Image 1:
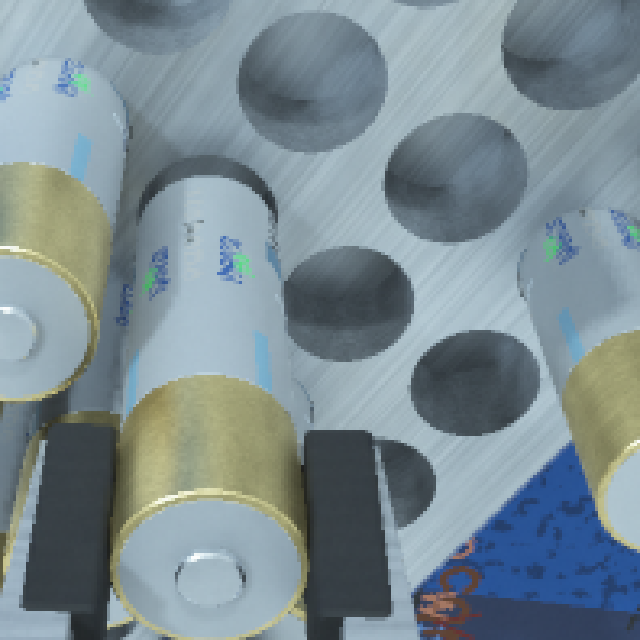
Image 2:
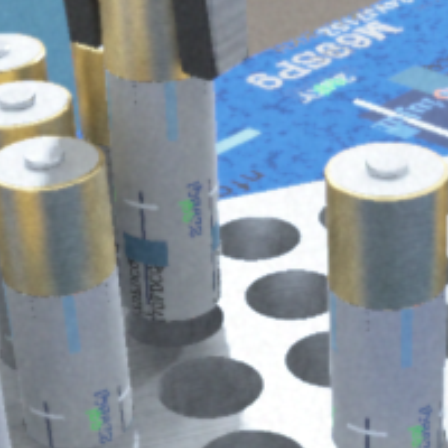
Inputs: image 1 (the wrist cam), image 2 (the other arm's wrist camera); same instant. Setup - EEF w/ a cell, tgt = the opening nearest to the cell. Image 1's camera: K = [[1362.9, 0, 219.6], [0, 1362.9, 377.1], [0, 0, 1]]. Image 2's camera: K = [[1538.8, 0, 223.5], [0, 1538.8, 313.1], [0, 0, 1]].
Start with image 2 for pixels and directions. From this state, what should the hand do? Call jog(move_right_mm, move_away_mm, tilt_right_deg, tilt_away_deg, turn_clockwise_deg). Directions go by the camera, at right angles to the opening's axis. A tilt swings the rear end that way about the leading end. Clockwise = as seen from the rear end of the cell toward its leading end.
jog(0.0, 0.0, -2, 0, 0)
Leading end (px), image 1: [207, 238]
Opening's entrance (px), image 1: [207, 220]
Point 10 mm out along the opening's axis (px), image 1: [206, 256]
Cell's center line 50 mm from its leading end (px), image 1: [208, 471]
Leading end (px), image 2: [172, 296]
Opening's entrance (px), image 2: [174, 319]
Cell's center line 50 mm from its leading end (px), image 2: [157, 39]
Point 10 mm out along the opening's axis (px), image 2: [170, 273]
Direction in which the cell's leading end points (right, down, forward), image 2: [0.03, 0.85, 0.53]
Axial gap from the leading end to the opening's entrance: 5.1 mm
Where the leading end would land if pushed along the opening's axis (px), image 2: [174, 319]
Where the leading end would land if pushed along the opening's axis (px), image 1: [207, 220]
